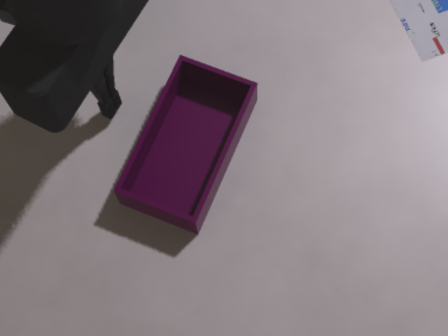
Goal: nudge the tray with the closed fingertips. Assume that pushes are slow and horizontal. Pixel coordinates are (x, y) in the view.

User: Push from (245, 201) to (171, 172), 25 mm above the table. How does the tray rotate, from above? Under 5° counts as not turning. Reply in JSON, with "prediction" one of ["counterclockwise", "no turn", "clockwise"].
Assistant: {"prediction": "clockwise"}
